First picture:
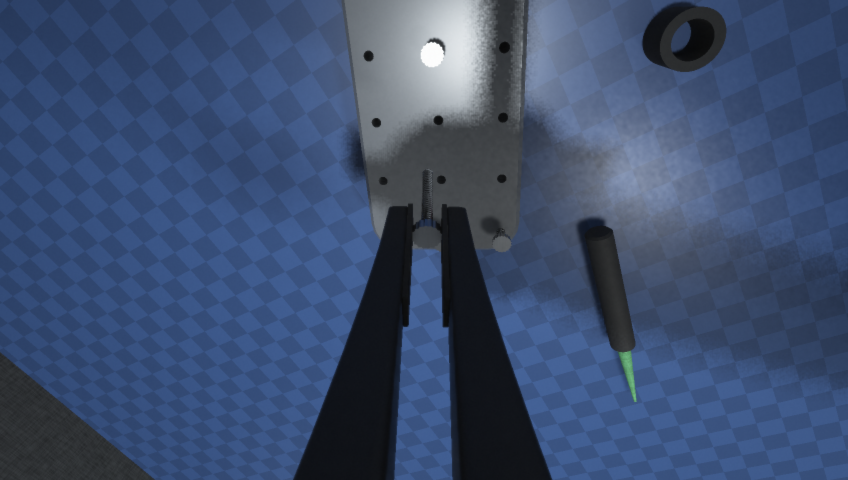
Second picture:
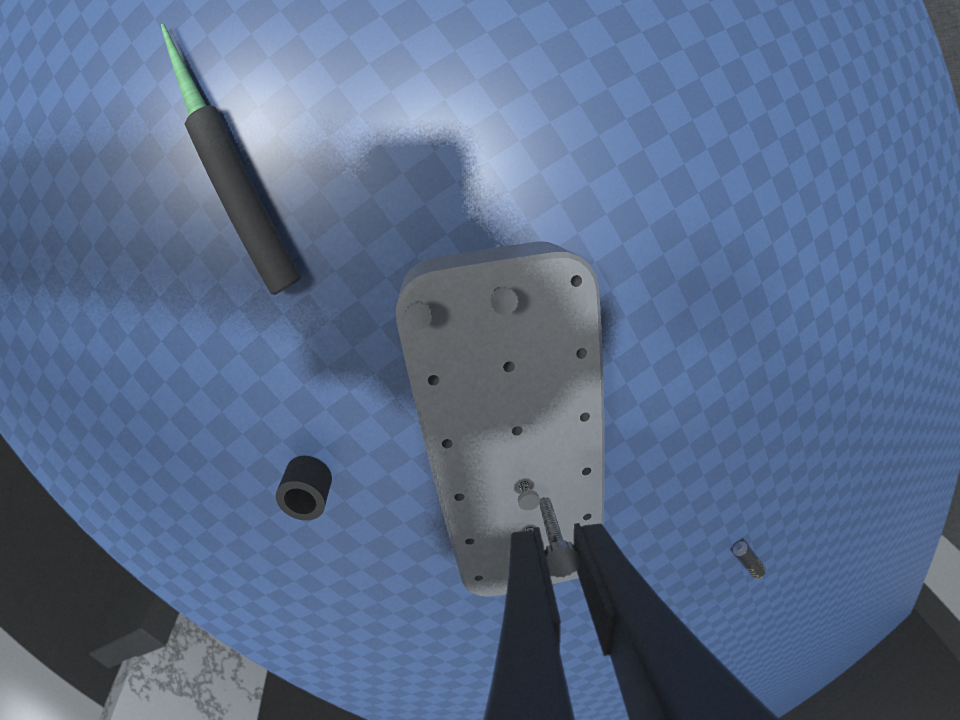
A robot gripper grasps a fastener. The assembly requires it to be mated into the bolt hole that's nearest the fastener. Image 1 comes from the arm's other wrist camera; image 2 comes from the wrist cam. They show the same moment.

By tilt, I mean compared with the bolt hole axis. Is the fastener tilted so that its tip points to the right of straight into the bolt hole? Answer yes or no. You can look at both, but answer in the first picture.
no

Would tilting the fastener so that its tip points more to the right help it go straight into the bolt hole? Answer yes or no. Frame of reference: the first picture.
yes

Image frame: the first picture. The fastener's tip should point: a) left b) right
b

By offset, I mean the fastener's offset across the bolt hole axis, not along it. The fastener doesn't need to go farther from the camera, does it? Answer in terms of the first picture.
No, it doesn't.

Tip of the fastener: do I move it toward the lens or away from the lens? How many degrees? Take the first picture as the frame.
Away from the lens, 12°

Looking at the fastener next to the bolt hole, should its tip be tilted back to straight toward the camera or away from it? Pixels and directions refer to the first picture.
Its tip should be tilted back away from the camera.

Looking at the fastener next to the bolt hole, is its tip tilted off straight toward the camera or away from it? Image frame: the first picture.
Its tip is tilted off toward the camera.

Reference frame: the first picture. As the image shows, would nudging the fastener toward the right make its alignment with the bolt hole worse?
Yes

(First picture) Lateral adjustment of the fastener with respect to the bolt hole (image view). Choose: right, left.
Left
